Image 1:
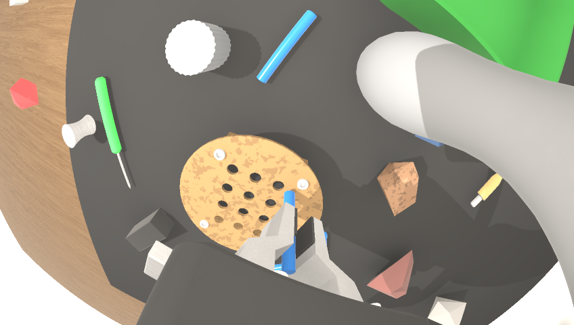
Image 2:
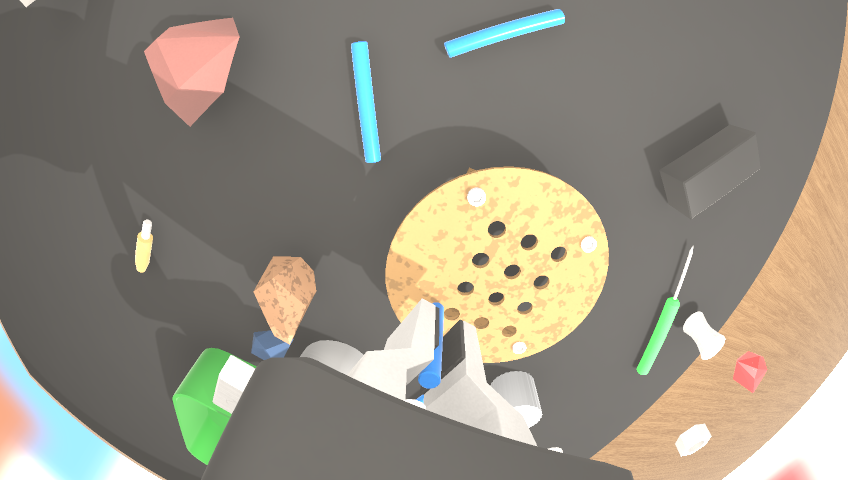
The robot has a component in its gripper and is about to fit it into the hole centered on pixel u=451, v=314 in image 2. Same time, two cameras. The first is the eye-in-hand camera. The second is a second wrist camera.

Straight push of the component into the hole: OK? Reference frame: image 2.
No. Tilt the component's back end 13° away from the camera, pivoting on its leading end. Move the component 5.8 mm right and 3.9 mm away from the camera. Then push it straight in.
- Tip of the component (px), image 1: (289,193)
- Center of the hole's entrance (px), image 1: (278,185)
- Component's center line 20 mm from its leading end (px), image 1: (289,224)
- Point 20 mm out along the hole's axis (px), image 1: (274,209)
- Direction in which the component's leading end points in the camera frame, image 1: [0.02, -0.64, 0.77]
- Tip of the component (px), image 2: (436,308)
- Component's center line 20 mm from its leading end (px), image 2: (433,335)
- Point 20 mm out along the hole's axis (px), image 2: (453,350)
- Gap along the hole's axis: 1.6 mm
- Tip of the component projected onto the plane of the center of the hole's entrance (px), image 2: (436,306)
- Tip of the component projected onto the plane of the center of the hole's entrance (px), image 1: (289,191)
